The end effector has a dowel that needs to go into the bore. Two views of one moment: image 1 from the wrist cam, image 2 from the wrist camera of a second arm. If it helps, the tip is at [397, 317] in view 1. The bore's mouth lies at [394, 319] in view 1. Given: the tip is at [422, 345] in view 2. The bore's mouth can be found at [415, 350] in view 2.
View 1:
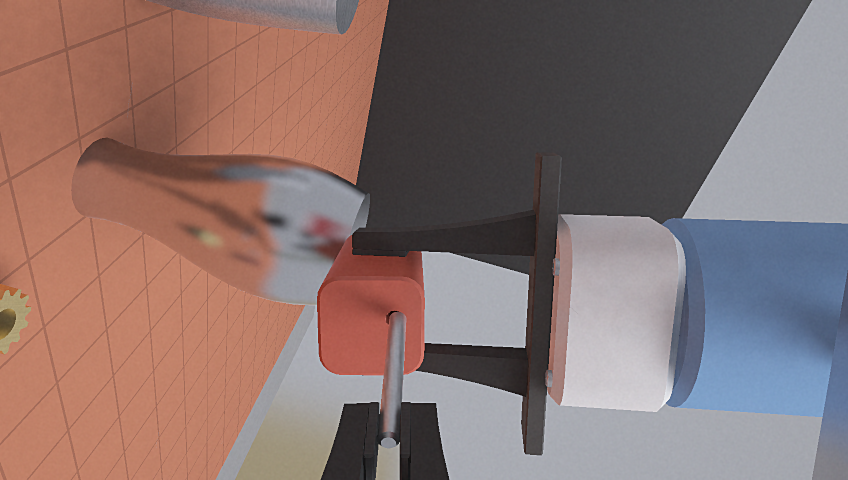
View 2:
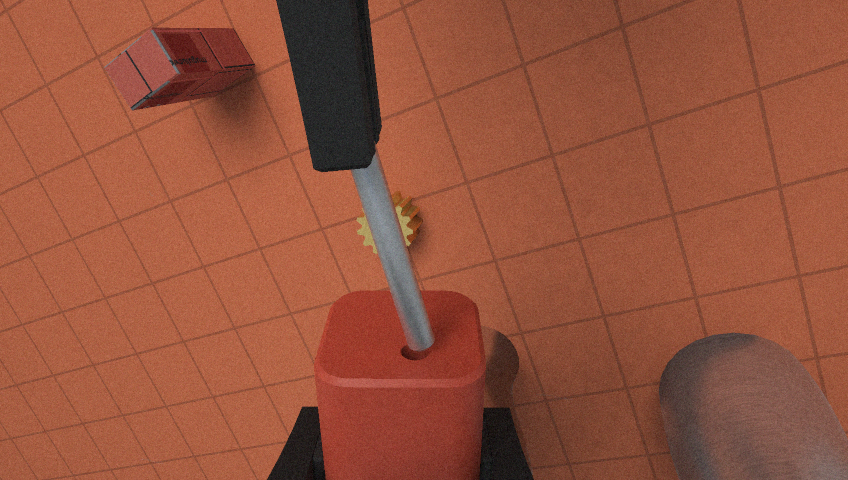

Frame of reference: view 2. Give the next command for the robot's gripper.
Tilt the dowel's back end 15 degrees to the right, pivoting on its tip. Move the dowel 1 mm to the left and 1 mm further from the camera. Then slide it straight in.
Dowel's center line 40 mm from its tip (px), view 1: [389, 427]
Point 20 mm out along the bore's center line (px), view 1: [391, 348]
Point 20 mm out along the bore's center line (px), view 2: [414, 247]
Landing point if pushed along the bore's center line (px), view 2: [422, 354]
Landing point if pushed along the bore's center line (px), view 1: [398, 314]
